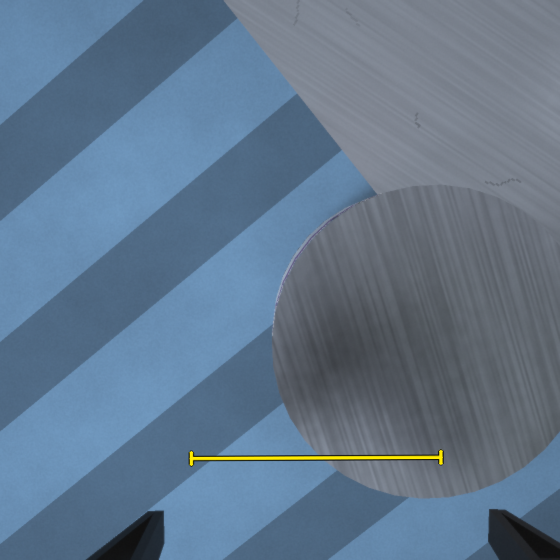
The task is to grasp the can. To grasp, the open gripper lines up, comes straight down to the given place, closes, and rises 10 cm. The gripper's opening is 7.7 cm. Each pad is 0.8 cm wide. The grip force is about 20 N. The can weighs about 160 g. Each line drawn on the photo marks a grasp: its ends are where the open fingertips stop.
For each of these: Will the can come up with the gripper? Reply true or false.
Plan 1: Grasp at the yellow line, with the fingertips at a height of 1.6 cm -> false
